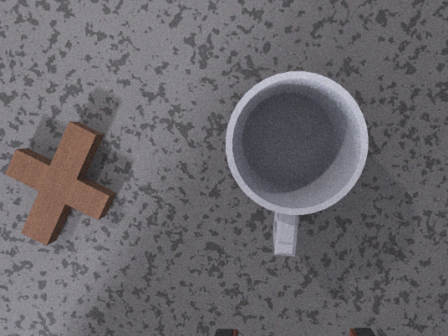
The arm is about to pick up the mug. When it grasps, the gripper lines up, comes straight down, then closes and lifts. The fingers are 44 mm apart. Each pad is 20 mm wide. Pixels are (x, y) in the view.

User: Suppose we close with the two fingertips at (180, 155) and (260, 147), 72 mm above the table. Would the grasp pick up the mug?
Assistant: Yes.
